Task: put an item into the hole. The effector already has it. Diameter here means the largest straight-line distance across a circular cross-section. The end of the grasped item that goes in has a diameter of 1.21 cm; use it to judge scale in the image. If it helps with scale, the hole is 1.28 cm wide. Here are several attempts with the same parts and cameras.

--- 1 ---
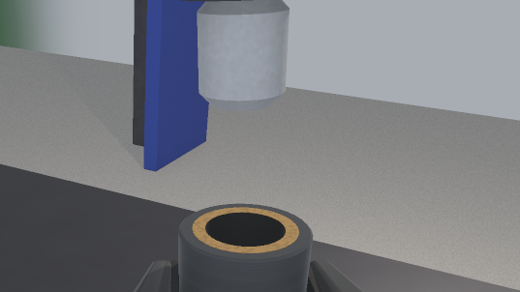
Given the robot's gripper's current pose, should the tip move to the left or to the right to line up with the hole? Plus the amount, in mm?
1.5 mm right
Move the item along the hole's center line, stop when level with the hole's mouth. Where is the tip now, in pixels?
(235, 229)
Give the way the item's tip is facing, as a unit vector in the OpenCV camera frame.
[0.04, 0.87, 0.49]

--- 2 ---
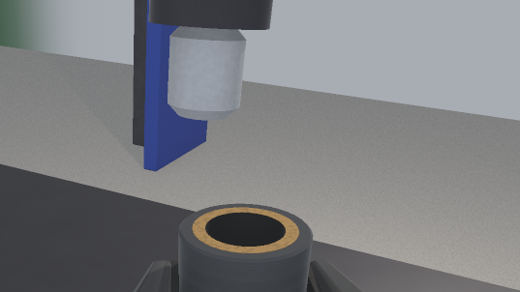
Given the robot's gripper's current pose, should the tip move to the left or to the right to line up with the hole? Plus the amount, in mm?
7.5 mm right
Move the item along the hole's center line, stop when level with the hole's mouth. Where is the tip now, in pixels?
(201, 197)
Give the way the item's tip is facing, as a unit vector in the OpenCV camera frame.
[-0.05, 0.90, 0.43]

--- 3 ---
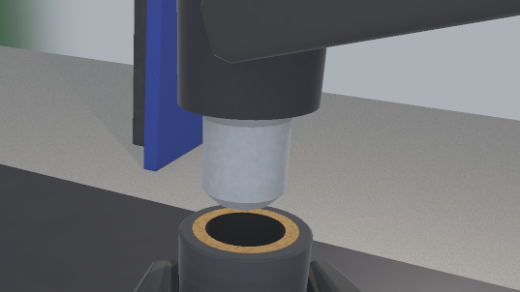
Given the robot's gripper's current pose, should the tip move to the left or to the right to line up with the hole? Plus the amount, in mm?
0.6 mm right
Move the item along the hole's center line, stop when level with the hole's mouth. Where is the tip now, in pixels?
(240, 240)
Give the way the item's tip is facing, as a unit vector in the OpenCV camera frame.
[0.01, 0.88, 0.48]

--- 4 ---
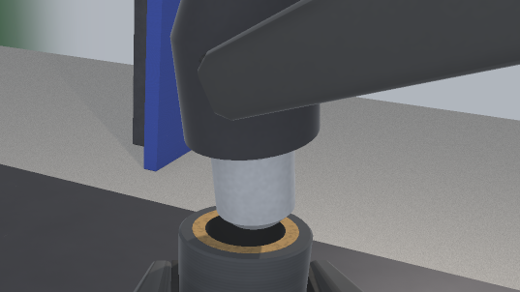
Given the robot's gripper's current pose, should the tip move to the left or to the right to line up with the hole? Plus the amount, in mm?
1.6 mm left
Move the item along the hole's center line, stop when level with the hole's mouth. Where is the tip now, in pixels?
(255, 230)
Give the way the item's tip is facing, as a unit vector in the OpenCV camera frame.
[0.13, 0.81, 0.57]

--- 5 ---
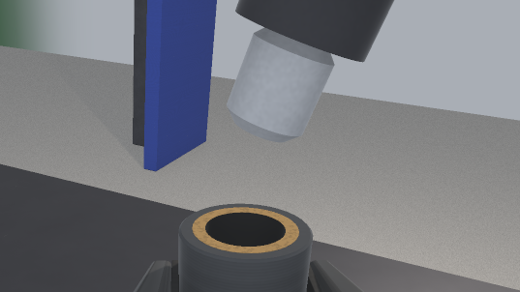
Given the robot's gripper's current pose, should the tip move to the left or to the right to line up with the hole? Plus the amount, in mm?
1.4 mm left
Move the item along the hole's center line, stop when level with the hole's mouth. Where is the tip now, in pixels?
(254, 223)
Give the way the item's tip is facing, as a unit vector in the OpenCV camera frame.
[-0.32, 0.82, 0.48]

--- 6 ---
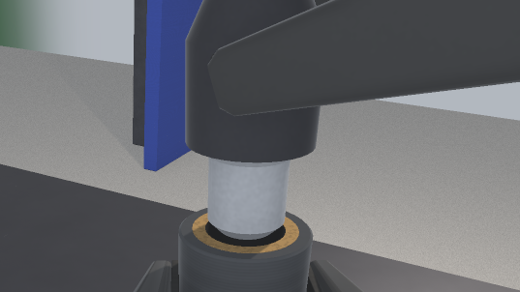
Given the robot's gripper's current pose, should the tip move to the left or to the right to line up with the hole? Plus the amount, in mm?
0.0 mm
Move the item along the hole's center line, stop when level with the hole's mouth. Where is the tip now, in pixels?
(245, 228)
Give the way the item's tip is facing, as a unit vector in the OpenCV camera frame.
[0.01, 0.88, 0.48]

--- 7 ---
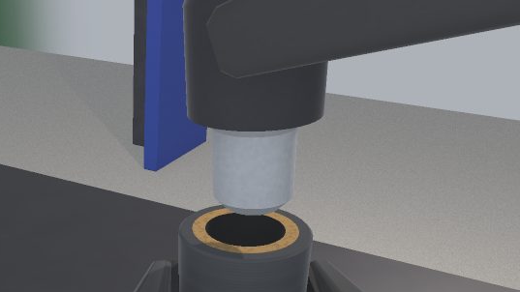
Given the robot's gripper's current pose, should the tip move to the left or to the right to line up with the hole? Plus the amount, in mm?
0.9 mm left
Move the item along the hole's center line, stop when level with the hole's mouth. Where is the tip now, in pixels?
(250, 232)
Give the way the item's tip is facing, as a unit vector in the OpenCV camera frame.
[0.05, 0.87, 0.48]

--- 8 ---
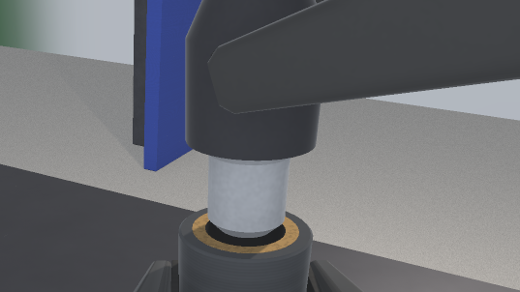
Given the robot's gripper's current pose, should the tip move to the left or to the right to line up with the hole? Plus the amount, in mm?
0.0 mm
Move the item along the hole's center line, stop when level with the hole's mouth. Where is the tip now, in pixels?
(245, 228)
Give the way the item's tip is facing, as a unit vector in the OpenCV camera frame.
[0.01, 0.88, 0.48]
